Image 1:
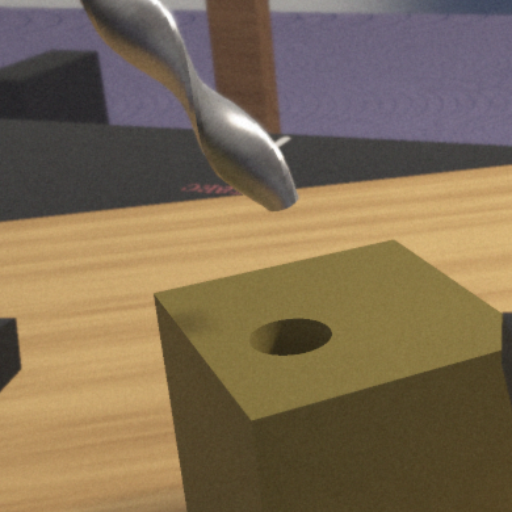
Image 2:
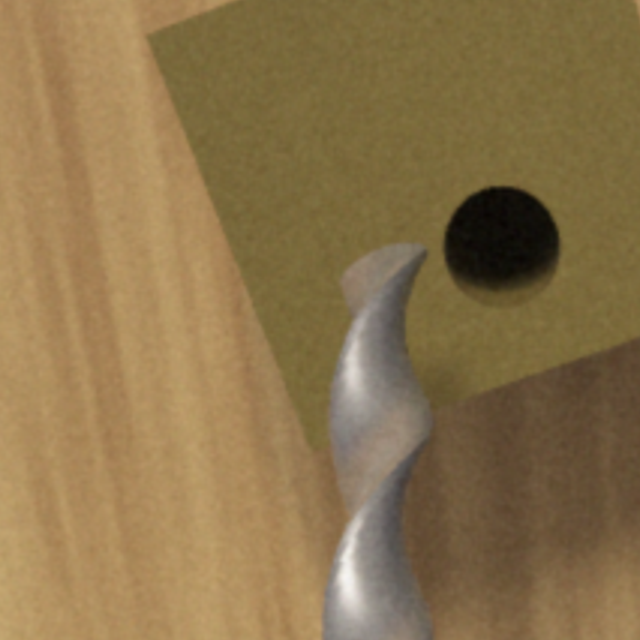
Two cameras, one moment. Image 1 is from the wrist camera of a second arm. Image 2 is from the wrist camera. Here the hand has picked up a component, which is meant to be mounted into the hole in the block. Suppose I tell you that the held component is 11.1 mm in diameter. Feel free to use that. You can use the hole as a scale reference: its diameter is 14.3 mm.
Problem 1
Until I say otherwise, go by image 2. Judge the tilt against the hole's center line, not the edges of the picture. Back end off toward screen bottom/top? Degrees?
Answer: Toward screen bottom, 33°

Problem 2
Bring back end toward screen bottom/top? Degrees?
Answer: Toward screen top, 33°

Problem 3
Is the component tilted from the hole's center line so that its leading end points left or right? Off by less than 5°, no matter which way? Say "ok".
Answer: ok

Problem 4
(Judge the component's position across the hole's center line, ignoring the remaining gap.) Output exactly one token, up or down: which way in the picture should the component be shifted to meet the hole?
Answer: down

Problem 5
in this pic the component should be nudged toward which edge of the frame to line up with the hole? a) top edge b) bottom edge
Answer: b

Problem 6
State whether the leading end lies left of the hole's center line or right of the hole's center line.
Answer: left

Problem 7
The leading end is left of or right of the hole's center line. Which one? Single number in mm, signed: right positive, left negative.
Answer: -13.1
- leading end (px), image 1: (282, 202)
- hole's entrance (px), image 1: (290, 336)
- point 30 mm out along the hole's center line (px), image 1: (274, 168)
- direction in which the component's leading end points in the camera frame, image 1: [0.56, 0.70, 0.44]
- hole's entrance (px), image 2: (501, 248)
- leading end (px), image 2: (384, 267)
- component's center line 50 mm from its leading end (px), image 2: (378, 624)
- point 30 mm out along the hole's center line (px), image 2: (500, 290)
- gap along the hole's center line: 19.8 mm
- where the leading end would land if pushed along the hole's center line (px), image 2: (394, 241)
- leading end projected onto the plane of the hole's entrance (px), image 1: (291, 304)
